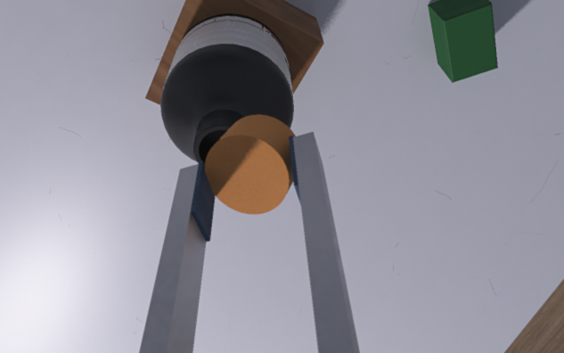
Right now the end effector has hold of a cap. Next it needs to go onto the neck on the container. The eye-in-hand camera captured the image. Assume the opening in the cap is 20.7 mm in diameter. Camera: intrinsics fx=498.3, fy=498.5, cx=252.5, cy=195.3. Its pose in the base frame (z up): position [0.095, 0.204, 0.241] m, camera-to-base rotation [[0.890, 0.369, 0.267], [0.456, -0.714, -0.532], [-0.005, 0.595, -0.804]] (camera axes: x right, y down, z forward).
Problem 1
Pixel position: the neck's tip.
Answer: (223, 151)
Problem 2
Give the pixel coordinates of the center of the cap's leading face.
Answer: (262, 152)
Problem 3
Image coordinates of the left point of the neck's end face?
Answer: (193, 150)
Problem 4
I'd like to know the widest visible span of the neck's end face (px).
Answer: 60
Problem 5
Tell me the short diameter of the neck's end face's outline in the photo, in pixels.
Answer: 51
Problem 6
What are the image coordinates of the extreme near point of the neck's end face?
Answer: (223, 125)
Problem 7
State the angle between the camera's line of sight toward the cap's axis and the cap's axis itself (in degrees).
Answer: 30
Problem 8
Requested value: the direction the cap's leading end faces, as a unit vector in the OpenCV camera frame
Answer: [0.31, -0.48, 0.82]
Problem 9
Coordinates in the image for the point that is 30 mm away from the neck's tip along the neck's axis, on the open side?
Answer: (217, 207)
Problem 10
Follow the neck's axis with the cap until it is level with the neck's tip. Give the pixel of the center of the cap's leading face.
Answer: (262, 139)
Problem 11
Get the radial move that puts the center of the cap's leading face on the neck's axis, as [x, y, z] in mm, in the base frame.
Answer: [-9.2, -10.0, 0.0]
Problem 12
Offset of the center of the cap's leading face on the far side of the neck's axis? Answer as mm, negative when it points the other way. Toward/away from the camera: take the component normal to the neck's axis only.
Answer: -5.4
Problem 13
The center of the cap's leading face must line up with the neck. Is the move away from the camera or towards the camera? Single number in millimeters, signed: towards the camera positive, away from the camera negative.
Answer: -5.4
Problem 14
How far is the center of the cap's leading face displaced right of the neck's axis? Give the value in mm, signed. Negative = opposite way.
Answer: 12.5
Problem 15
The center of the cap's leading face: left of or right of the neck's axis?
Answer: Right
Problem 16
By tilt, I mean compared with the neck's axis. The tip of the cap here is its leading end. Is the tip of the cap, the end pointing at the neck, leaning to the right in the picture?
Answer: Yes
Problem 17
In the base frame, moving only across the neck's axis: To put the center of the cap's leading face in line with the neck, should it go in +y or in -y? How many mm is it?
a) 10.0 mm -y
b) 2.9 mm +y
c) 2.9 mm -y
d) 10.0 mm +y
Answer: a
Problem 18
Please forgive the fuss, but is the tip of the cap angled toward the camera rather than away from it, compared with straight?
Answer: No
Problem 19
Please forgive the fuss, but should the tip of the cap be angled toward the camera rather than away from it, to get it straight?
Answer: Yes
